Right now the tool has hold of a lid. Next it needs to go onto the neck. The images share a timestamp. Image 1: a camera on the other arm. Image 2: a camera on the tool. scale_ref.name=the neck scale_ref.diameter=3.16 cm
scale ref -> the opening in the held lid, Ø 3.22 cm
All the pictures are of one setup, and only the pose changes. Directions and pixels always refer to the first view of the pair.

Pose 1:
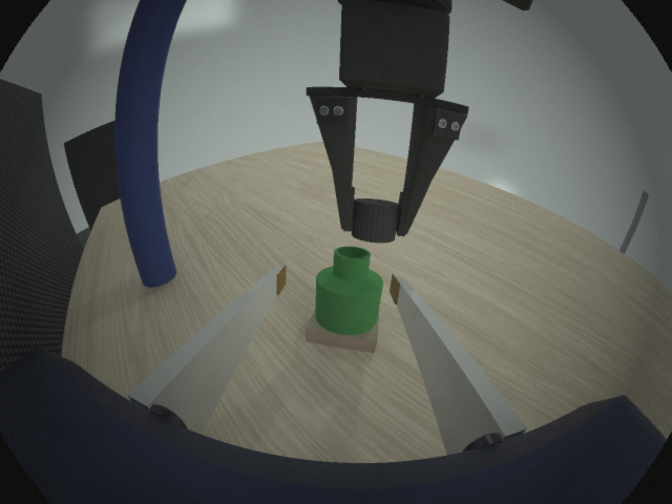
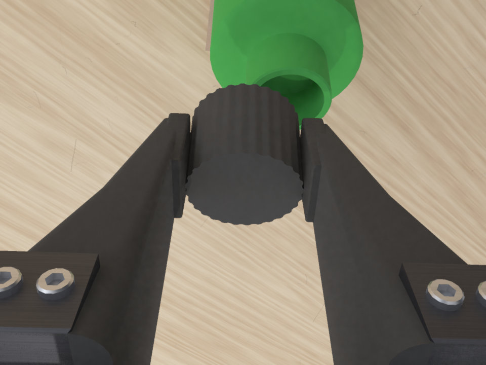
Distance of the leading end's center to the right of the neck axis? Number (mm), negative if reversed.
+16.0
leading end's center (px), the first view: (373, 236)
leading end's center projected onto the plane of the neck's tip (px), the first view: (371, 255)

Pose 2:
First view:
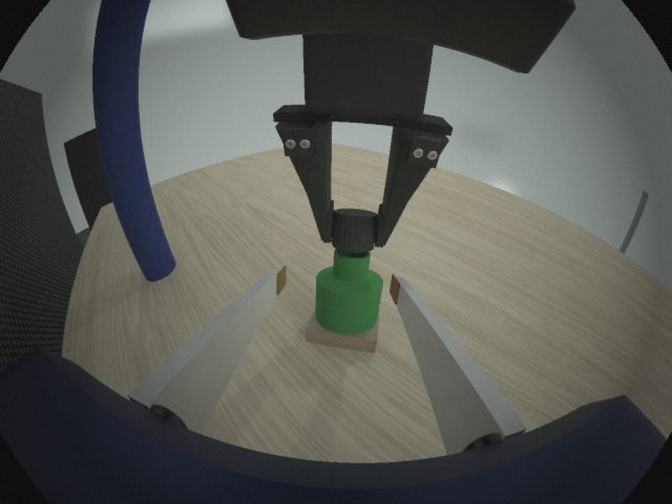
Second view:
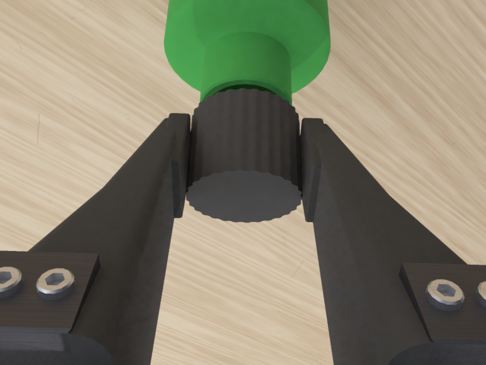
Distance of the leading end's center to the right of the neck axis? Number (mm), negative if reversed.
0.0
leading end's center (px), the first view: (352, 245)
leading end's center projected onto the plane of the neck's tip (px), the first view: (352, 251)

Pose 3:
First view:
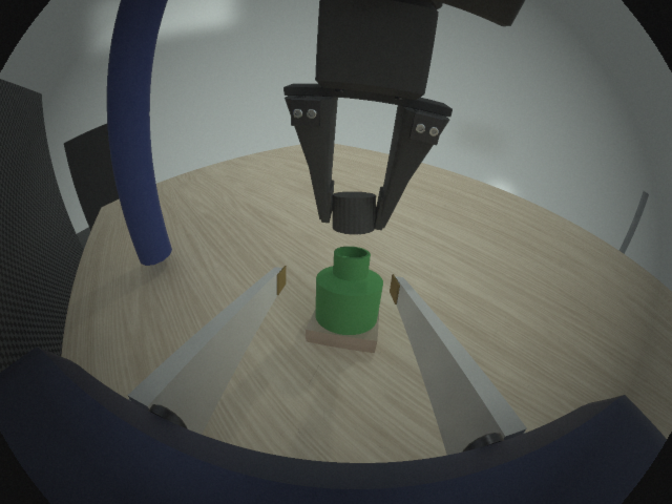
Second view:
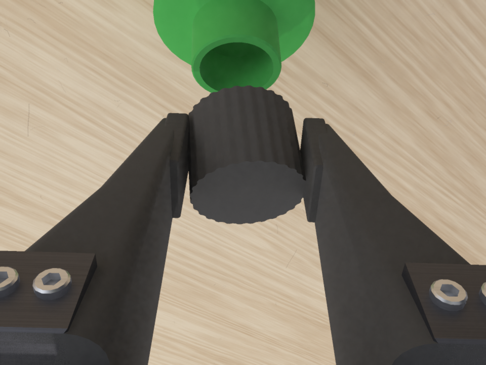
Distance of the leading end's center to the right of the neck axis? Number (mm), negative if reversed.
-0.7
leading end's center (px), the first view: (353, 227)
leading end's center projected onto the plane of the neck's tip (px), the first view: (351, 250)
